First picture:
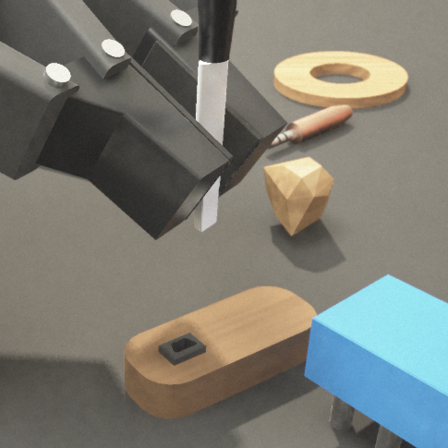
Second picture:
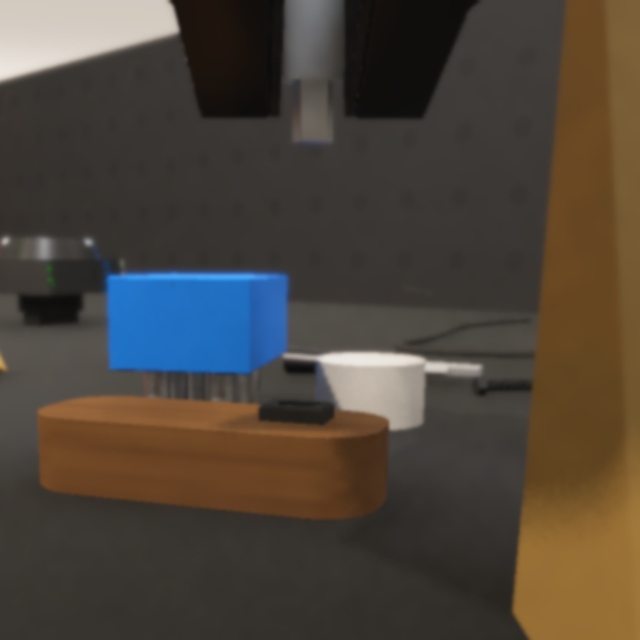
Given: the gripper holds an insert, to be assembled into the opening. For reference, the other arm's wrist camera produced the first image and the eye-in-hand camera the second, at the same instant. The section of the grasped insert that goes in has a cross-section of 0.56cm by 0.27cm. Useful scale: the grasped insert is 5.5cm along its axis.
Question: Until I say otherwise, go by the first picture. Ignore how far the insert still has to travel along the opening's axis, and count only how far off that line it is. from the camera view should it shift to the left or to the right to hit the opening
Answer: to the left
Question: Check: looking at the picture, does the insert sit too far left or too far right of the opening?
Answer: Too far right
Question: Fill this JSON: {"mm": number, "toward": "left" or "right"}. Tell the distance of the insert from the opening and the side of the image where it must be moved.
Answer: {"mm": 4, "toward": "left"}
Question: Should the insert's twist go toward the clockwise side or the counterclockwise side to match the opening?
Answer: clockwise
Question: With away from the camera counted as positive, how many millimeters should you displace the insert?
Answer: 5 mm
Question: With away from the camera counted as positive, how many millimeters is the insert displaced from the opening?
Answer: -5 mm
